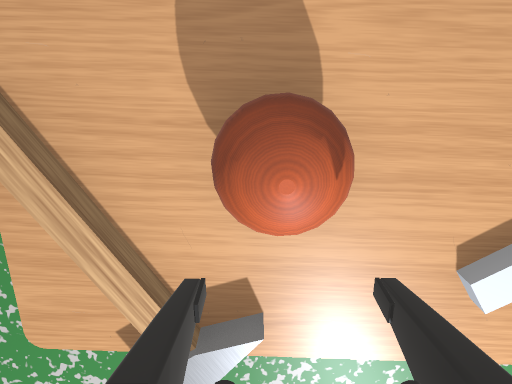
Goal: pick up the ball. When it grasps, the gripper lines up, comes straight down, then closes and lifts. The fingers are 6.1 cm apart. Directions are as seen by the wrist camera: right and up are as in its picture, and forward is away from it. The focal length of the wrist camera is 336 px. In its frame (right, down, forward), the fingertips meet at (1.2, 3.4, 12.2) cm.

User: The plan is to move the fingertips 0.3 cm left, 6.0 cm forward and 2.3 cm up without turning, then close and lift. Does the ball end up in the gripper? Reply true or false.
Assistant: false

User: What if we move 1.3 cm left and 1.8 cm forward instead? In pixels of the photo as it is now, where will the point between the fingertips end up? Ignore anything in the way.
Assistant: (254, 273)

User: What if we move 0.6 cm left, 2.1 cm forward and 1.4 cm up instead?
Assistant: (269, 239)
